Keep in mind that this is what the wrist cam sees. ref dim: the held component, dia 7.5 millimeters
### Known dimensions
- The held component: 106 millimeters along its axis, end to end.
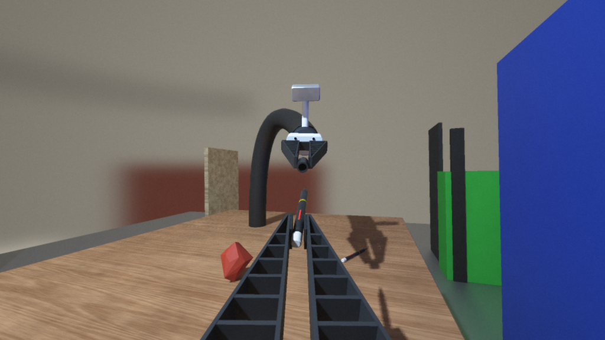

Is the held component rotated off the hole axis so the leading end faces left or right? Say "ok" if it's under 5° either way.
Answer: ok
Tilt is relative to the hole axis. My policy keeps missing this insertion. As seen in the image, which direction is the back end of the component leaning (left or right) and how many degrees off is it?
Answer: Left, 3 degrees
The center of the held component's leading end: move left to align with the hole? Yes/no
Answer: yes
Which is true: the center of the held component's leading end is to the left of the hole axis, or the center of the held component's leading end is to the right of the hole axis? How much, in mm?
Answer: 5 mm right
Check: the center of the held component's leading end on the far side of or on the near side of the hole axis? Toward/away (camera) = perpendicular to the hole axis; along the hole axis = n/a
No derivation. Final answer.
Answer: far side
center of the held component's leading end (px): (305, 187)
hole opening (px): (302, 167)
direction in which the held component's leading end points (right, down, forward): [0.08, -0.28, 0.96]
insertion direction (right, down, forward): [0.03, -0.28, 0.96]
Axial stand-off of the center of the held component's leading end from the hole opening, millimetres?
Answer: Hard to tell from this far: probably 30 to 61 mm. A closer look would help.
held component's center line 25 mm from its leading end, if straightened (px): (305, 196)
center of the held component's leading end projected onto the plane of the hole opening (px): (305, 173)
